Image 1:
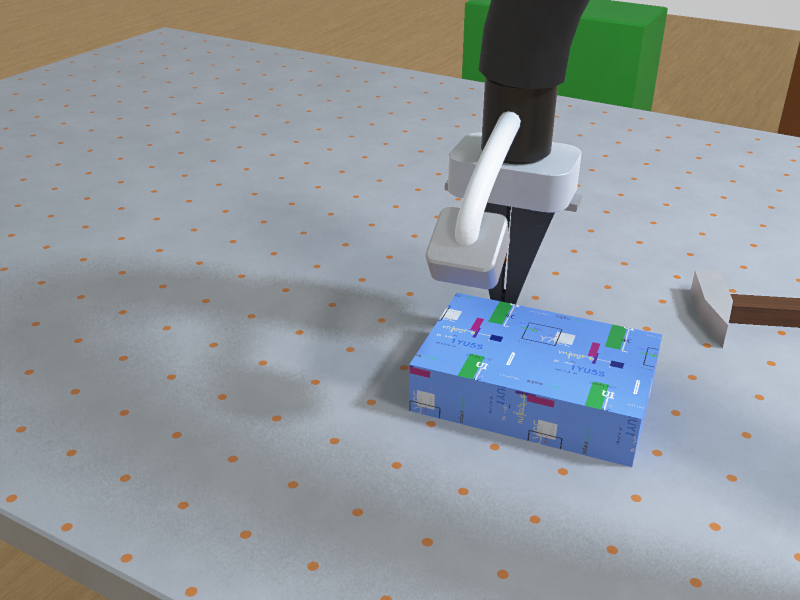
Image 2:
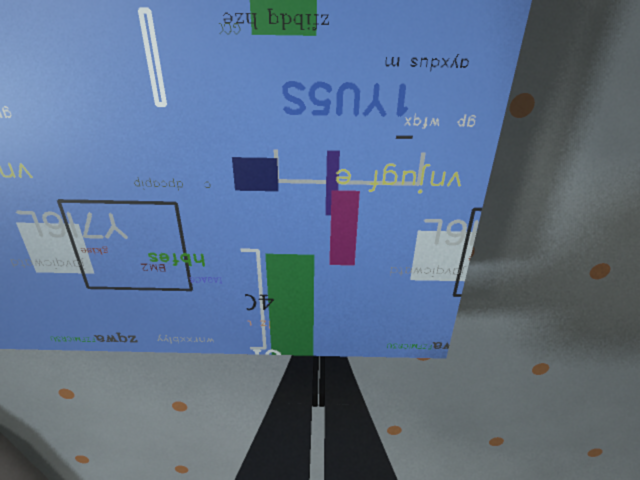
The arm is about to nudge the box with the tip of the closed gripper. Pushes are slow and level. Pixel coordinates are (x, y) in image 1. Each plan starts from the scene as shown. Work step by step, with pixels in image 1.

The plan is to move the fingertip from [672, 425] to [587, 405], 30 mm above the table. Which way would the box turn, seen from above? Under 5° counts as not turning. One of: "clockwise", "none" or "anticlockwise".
Center of mass: [536, 372]
Looking along the push, its line passes 37 mm left of the center of mass.
Pushing on the left turns it clockwise.
Answer: clockwise

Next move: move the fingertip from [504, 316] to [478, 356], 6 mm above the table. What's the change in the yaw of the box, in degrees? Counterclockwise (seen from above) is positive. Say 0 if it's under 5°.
Center of mass: [536, 372]
Looking along the push, its line passes 48 mm right of the center of mass.
Pushing on the right turns it counterclockwise.
Answer: 15

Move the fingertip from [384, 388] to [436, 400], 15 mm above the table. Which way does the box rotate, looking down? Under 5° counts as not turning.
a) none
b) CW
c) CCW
Center of mass: [536, 372]
Looking along the push, its line passes 48 mm right of the center of mass.
Pushing on the right turns it counterclockwise.
Answer: c

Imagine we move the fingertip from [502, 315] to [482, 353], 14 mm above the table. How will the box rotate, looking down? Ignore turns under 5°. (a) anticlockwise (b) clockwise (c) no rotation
Center of mass: [536, 372]
Looking along the push, its line passes 43 mm right of the center of mass.
Pushing on the right turns it counterclockwise.
Answer: a

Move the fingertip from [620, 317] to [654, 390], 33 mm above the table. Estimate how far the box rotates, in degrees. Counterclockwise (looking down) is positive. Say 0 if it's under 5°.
Center of mass: [536, 372]
Looking along the push, its line passes 66 mm left of the center of mass.
Pushing on the left turns it clockwise.
Answer: -32

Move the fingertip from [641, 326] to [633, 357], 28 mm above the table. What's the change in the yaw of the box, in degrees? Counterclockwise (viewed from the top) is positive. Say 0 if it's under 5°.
Center of mass: [536, 372]
Looking along the push, its line passes 58 mm left of the center of mass.
Pushing on the left turns it clockwise.
Answer: -11

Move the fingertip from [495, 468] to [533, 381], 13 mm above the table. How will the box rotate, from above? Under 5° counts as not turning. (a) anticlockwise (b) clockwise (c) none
Center of mass: [536, 372]
Looking along the push, its line passes 1 mm left of the center of mass.
That leaves almost no lever to turn it.
Answer: c

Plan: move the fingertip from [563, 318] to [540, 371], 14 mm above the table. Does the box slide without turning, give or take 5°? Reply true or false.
Center of mass: [536, 372]
Looking along the push, its line passes 1 mm left of the center of mass.
That leaves almost no lever to turn it.
Answer: true
